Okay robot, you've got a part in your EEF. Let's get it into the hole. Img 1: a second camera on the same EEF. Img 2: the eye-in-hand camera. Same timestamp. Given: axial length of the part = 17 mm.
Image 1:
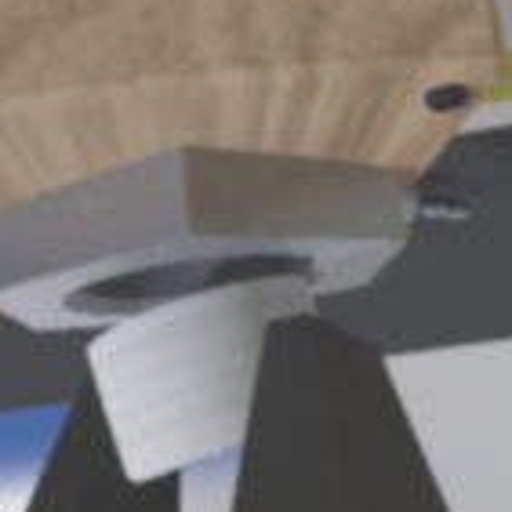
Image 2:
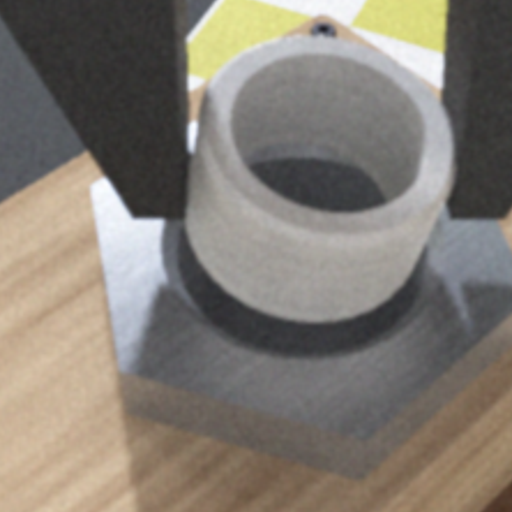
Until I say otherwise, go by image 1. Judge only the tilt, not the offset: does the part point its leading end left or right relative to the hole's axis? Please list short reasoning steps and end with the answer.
Leading end at (197, 317)
10 mm back along its center line: (221, 390)
If it were straight, that would be at (207, 394)
The difference has a component of 13.5 px right
At about 7.64 px/mm, that's 13.5 / 7.64 = 1.8 mm
Its rear end leans asin(1.8 / 10) = 10° that way, so its leading end points left
So: Left
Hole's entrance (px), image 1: (197, 288)
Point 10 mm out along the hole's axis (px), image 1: (206, 364)
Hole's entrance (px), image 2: (302, 238)
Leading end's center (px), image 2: (303, 215)
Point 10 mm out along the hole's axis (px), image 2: (305, 185)
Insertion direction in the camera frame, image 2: [0.00, 0.67, 0.74]
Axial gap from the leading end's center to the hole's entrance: 3.8 mm
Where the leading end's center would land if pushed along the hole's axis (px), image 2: (302, 234)
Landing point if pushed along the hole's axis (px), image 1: (194, 288)
